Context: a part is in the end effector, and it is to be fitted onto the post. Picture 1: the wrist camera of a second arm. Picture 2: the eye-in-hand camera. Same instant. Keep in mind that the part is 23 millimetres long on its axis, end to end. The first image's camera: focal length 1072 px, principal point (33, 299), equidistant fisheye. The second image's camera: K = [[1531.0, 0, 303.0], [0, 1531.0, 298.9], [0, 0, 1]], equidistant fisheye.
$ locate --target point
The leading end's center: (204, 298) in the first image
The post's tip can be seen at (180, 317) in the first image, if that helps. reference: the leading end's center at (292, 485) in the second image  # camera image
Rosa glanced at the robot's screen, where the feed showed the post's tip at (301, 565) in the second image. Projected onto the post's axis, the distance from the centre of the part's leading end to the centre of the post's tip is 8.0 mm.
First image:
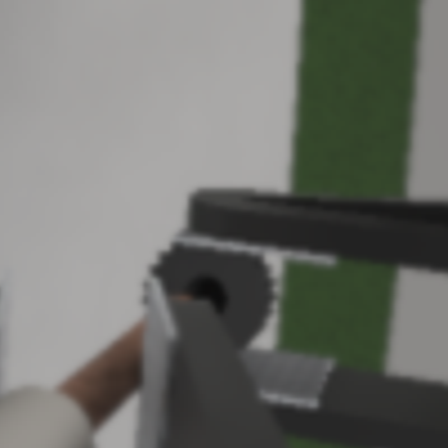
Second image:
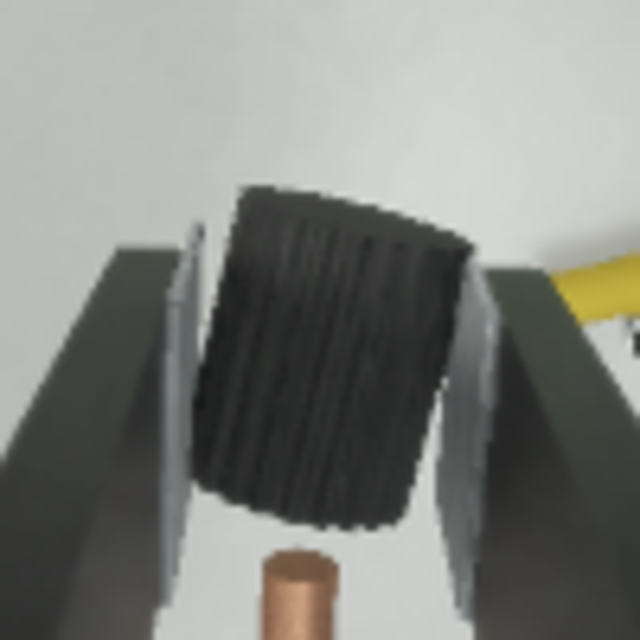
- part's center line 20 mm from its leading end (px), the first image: (219, 292)
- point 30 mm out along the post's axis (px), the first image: (225, 275)
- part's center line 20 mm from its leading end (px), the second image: (350, 250)
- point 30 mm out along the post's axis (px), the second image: (321, 220)
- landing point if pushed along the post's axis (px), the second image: (287, 572)
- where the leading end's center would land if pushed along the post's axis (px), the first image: (191, 311)
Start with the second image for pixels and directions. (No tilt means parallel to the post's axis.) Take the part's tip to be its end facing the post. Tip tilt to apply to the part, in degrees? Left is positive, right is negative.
-10°
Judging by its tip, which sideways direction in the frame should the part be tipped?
Right
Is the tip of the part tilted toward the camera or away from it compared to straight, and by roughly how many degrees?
Toward the camera, 5°
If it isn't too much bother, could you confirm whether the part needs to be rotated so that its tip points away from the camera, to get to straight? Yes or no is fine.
Yes
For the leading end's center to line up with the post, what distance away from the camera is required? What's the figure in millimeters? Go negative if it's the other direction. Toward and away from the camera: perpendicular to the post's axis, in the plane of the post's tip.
2
